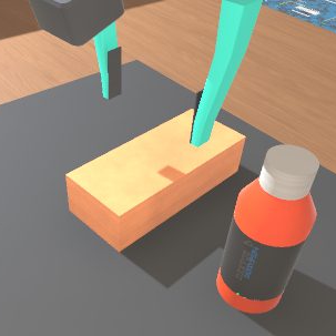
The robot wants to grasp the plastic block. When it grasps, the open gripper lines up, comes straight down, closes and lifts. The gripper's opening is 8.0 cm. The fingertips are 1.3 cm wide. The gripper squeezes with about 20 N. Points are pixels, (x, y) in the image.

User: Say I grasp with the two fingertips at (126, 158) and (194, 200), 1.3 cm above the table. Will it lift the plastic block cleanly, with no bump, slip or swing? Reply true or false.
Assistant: true
